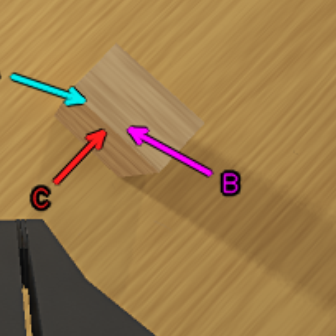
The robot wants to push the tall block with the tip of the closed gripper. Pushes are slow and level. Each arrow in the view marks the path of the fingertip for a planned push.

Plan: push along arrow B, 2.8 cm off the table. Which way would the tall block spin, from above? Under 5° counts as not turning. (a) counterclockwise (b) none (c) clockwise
b

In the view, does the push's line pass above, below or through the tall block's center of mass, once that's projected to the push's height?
Through it

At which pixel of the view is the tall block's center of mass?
(117, 118)

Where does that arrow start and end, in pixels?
From (209, 173) to (131, 130)
